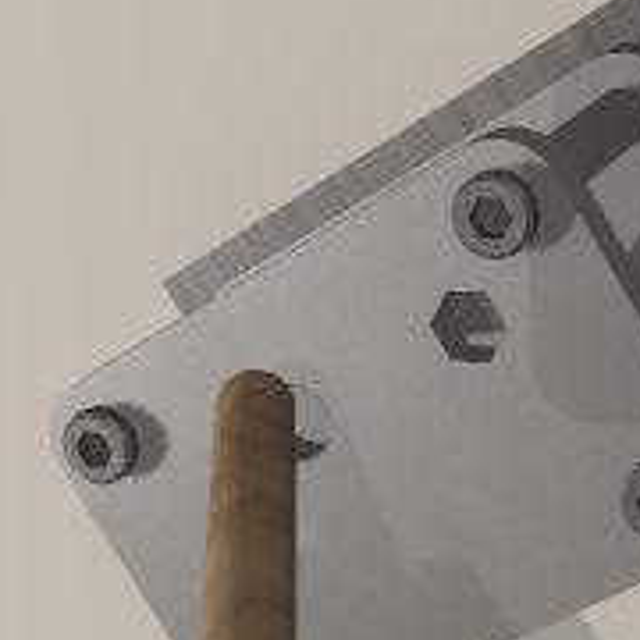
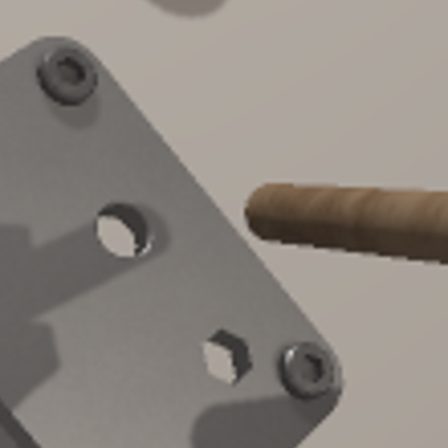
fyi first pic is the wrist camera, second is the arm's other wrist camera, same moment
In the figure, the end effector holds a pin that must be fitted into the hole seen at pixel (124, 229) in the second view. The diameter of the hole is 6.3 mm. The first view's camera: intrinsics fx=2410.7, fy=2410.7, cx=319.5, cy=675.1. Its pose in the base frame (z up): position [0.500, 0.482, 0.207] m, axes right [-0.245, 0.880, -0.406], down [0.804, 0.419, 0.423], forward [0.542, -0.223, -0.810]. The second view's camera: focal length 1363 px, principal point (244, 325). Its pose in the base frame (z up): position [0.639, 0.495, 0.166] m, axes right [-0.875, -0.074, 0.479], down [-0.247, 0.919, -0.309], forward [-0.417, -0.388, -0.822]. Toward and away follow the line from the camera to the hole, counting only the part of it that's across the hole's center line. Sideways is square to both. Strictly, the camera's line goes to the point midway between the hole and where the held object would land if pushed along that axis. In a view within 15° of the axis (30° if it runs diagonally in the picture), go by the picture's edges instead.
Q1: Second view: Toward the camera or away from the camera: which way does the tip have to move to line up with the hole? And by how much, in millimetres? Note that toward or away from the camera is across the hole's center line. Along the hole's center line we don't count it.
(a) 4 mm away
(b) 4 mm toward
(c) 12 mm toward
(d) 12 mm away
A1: b

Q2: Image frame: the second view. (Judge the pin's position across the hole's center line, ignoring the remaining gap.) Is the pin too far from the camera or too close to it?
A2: Too far from the camera, by 4 mm.

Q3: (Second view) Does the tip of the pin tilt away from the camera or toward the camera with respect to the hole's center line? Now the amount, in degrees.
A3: Away, 17.9°

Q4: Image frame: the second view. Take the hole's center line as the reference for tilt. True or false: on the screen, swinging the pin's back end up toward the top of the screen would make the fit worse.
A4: False

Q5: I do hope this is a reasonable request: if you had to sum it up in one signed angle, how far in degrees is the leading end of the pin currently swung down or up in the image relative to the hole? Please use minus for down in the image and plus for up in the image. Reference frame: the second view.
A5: +17.5°

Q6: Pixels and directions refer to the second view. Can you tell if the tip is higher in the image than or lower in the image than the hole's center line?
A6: Lower
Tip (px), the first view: (255, 405)
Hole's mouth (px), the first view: (295, 423)
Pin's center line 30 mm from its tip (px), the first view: (249, 604)
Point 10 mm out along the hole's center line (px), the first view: (242, 466)
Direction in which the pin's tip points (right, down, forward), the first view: [-0.01, -0.52, 0.86]
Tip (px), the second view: (269, 212)
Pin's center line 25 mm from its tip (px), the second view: (404, 224)
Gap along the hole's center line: 17 mm
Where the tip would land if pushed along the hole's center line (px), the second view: (196, 268)
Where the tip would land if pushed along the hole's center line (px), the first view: (345, 335)

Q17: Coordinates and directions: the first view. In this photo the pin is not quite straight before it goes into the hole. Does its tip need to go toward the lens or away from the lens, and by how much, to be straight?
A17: Toward the lens, 16.1°

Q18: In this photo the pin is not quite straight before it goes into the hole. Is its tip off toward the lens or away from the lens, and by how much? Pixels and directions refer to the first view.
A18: Away from the lens, 16.1°
